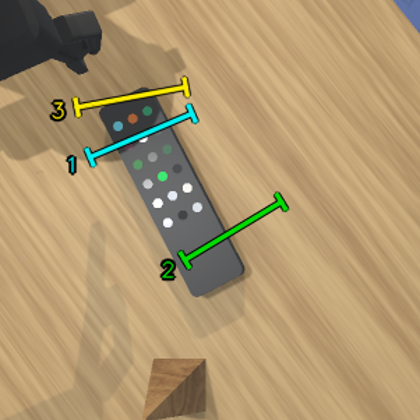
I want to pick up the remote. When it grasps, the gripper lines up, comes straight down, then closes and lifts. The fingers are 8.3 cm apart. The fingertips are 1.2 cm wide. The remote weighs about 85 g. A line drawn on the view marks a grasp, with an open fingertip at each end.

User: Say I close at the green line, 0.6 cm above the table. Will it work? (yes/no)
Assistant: no
